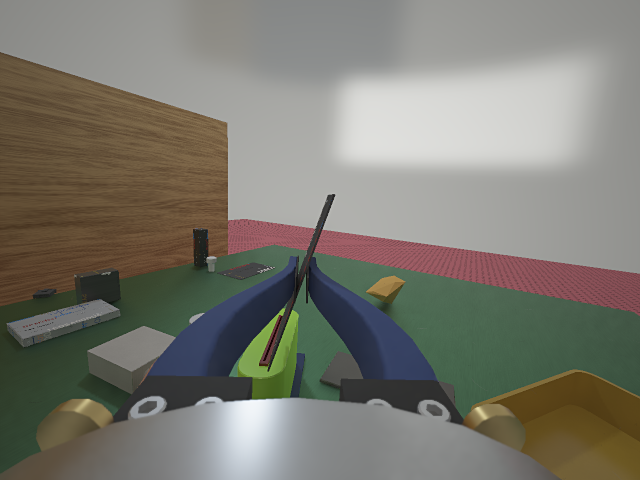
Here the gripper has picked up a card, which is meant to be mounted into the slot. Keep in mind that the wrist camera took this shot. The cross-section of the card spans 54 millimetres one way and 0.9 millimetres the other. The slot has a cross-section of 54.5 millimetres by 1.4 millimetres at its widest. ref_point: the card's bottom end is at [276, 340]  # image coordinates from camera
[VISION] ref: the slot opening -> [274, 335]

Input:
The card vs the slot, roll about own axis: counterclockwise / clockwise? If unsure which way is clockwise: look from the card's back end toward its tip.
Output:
Counterclockwise
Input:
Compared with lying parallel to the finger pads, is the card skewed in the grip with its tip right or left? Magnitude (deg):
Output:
Left, 17°
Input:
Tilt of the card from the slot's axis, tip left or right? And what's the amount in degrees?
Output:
Left, 17°
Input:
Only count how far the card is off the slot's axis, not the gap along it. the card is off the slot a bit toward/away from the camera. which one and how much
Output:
toward, 25.5 mm
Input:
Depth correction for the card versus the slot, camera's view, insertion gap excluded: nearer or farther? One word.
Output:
farther
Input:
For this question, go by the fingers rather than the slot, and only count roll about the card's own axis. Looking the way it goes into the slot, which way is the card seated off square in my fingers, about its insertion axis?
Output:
Clockwise
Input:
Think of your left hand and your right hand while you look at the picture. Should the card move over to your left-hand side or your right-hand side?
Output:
It should move over to the left-hand side.
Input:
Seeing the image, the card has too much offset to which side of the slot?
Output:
The right
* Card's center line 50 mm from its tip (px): [306, 258]
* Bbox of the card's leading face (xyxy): [267, 319, 282, 370]
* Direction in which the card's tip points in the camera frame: [-0.35, 0.93, 0.14]
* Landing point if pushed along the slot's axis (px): [275, 358]
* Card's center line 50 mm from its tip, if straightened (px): [279, 253]
